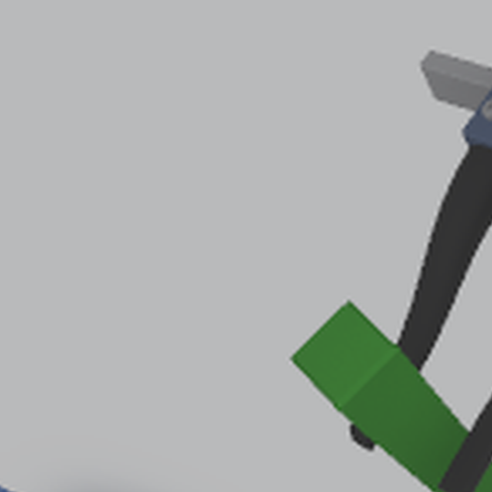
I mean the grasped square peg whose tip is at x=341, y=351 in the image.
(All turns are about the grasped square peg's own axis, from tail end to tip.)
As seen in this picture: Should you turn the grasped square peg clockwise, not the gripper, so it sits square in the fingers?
no
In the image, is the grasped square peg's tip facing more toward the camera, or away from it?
toward
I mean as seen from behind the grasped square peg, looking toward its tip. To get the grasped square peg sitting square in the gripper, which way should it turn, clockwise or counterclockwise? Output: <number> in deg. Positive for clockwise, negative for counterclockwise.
+15
